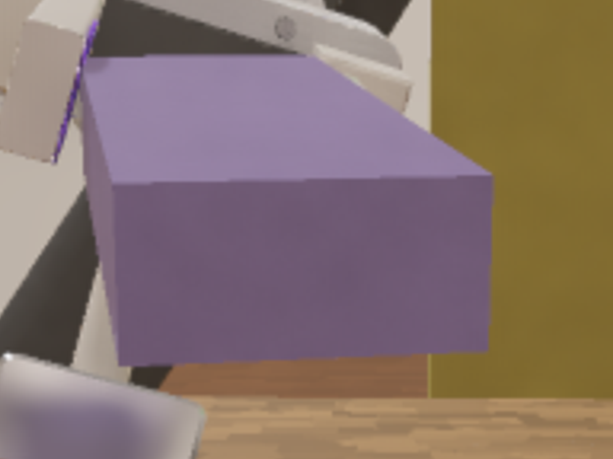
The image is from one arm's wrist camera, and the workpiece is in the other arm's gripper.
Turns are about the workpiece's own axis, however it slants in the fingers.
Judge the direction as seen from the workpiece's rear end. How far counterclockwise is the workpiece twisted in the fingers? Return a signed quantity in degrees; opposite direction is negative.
-17.4
